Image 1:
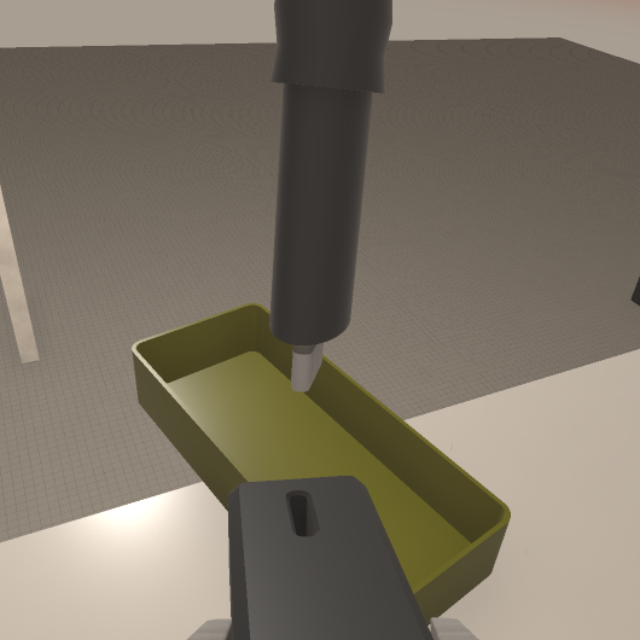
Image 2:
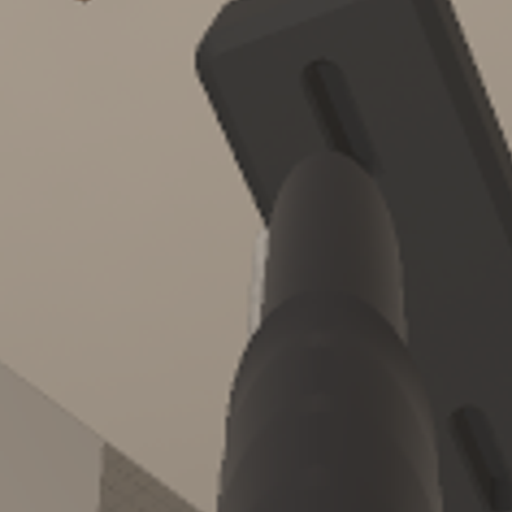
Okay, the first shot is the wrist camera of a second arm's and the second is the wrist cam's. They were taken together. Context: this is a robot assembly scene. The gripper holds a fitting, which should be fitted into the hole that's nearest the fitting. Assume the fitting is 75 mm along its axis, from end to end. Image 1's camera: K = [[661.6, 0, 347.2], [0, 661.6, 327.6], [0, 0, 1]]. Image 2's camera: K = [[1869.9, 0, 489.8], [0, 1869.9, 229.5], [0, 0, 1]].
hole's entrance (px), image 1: [302, 512]
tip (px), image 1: [306, 375]
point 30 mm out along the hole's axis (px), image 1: [304, 325]
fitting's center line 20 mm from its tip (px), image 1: [317, 236]
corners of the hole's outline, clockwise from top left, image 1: [288, 492], [306, 491], [317, 533], [297, 535]
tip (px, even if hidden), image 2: [334, 234]
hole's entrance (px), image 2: [342, 126]
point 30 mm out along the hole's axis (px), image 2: [313, 230]
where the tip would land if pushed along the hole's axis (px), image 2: [354, 153]
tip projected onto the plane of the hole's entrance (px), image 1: [304, 522]
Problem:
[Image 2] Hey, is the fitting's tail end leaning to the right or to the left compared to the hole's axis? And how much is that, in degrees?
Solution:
5 degrees right
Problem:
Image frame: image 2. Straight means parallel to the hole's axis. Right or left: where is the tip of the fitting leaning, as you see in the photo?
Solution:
left
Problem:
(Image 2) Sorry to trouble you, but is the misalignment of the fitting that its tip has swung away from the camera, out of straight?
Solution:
No
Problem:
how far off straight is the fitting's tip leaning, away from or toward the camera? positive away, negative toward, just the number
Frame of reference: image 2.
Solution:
-2°
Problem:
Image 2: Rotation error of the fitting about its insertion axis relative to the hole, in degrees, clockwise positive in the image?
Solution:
+19
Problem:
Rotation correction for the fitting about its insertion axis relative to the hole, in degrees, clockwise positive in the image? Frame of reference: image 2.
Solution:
-19
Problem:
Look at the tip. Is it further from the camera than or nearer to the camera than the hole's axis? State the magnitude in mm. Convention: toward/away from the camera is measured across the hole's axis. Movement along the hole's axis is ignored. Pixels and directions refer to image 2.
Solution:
2.3 mm further
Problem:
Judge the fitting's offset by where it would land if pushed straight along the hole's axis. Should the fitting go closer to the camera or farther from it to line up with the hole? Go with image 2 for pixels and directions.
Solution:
Closer
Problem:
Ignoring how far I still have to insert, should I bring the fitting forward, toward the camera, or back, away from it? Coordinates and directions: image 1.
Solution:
I should bring it back.
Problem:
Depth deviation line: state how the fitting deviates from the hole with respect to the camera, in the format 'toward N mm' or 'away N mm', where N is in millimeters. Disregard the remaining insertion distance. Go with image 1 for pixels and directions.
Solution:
toward 2.8 mm
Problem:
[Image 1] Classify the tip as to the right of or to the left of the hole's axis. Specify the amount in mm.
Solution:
0.4 mm right
